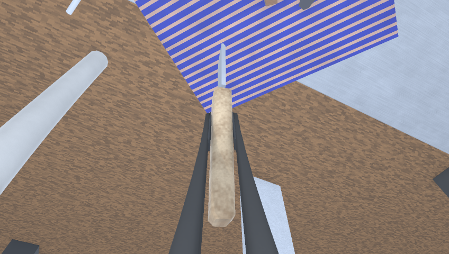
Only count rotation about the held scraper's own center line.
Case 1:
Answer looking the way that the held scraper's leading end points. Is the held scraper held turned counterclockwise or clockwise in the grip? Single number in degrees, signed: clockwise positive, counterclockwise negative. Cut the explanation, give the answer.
9
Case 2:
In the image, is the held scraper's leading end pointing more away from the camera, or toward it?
away
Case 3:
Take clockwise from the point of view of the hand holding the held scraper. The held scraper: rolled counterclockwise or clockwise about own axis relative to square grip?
clockwise
